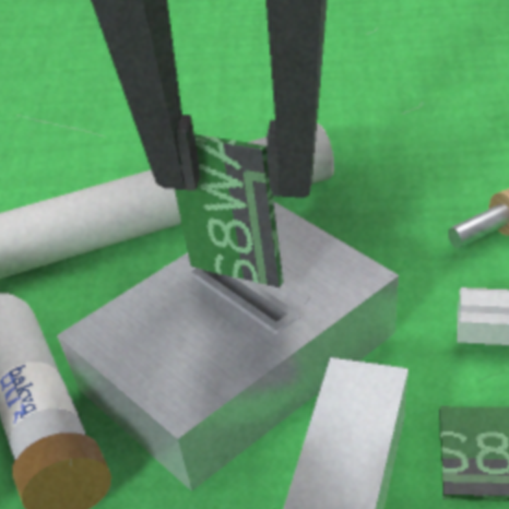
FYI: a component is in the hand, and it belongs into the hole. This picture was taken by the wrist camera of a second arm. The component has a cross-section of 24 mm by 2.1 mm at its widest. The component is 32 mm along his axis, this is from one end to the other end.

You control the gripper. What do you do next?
Tilt the component's top 7.6° closer to the camera, pivoting on its lower end. Turn it 17.1° clockwise, as seen from its top. Shift the component 1.2 mm right and 3.5 mm closer to the camera. Then slide it straight in.
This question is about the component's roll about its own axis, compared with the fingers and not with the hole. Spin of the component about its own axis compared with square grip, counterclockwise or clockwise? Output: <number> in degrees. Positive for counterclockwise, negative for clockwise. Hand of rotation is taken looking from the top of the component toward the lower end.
-21.7
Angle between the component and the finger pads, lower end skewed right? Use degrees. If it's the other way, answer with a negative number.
5.7
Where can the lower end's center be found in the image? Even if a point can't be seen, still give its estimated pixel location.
(236, 275)
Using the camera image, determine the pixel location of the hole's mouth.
(243, 291)
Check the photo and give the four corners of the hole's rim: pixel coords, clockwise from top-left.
(202, 270), (213, 263), (288, 314), (276, 322)
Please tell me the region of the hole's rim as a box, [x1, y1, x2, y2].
[202, 263, 288, 322]
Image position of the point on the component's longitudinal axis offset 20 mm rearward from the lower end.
(222, 194)
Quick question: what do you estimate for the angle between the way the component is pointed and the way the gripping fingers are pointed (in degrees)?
14.0
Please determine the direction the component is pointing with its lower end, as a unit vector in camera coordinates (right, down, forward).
[0.10, 0.70, 0.71]
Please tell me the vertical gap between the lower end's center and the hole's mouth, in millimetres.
2.1
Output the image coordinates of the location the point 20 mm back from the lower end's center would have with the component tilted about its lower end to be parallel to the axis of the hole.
(225, 200)
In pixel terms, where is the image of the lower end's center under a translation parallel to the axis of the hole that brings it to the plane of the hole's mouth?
(237, 282)
